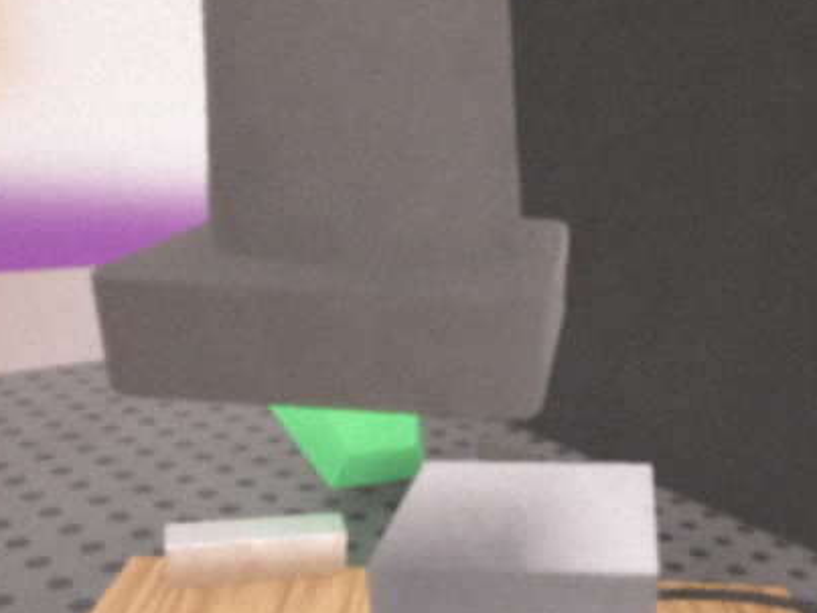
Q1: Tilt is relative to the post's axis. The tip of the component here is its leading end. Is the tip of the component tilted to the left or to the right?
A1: The tip is tilted to the left.
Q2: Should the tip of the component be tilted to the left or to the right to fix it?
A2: The tip should be tilted to the right.
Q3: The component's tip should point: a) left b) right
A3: b
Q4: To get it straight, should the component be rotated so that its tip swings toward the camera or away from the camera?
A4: Toward the camera
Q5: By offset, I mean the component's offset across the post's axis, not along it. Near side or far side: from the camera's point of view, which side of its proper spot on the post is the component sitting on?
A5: Far side
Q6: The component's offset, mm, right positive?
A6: -12 mm
